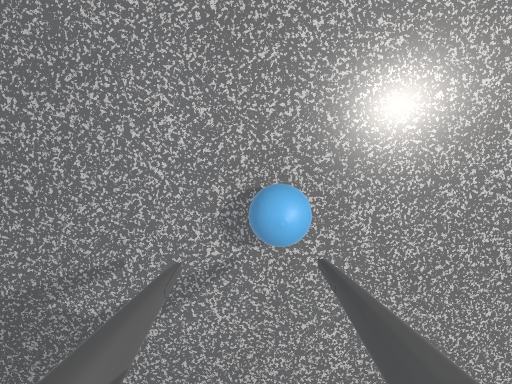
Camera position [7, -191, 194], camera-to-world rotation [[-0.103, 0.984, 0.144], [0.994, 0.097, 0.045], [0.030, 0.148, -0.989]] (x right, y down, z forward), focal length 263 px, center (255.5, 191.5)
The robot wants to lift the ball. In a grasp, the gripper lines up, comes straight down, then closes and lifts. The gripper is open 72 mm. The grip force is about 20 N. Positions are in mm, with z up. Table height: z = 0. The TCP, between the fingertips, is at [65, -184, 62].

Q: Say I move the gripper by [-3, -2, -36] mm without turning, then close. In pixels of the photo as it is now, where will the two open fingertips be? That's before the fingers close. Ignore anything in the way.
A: [192, 238] and [301, 235]

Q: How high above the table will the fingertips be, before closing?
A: 27 mm

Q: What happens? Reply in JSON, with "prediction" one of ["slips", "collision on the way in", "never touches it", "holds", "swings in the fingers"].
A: {"prediction": "collision on the way in"}
